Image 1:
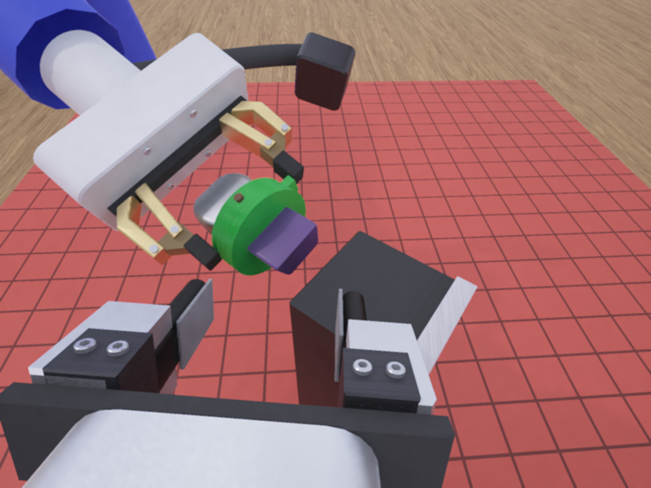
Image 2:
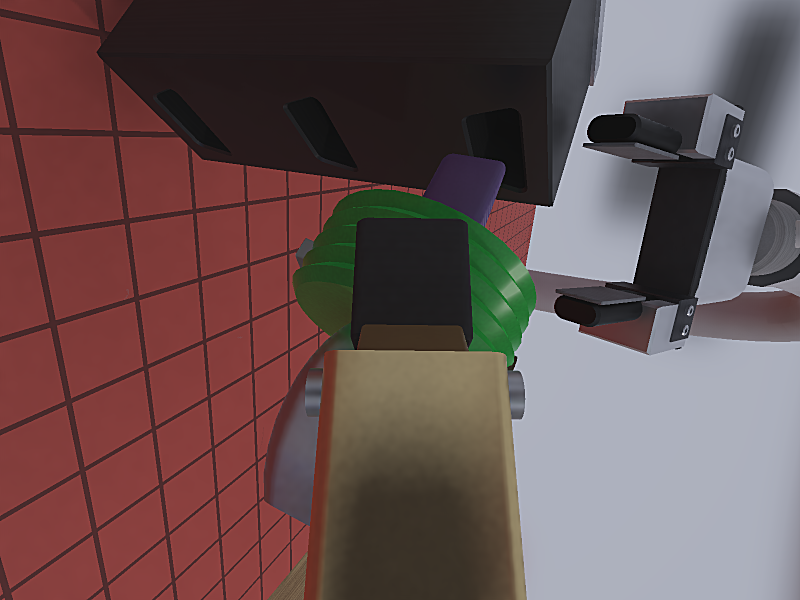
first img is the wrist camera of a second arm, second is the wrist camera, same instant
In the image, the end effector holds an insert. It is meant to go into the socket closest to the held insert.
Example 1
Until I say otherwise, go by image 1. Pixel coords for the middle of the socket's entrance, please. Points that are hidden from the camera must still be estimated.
(321, 287)
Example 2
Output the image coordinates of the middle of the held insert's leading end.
(301, 252)
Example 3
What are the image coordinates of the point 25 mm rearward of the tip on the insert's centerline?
(270, 232)
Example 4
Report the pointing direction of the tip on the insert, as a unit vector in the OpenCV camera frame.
[0.74, 0.45, -0.49]
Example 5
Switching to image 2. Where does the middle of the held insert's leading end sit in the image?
(466, 194)
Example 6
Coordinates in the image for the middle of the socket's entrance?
(495, 153)
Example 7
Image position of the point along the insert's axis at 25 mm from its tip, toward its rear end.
(426, 274)
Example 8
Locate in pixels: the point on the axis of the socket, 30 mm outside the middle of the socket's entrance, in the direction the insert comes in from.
(464, 241)
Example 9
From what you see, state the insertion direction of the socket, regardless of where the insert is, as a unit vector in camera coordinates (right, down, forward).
[0.34, -0.89, 0.29]
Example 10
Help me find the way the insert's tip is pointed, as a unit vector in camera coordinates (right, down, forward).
[0.43, -0.84, 0.34]
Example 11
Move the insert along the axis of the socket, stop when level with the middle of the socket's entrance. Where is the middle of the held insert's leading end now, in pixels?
(491, 124)
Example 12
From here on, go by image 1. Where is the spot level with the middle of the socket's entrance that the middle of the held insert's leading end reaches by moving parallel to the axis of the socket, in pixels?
(334, 272)
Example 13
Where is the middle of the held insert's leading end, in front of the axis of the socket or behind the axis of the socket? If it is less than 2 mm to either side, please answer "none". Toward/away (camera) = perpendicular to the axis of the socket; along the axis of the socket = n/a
behind
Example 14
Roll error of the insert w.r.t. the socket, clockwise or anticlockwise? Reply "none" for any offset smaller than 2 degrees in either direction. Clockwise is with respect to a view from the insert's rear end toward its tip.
clockwise
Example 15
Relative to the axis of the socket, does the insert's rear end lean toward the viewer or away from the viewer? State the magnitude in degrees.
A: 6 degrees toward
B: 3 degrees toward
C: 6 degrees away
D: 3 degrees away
C
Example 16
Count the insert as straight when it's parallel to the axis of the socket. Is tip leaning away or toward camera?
toward
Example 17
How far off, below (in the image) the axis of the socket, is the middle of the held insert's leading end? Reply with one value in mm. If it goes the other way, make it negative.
-10
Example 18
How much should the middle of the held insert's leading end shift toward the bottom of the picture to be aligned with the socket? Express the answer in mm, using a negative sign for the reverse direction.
10
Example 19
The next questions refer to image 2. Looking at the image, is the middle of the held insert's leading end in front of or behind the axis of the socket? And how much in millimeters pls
11 mm in front
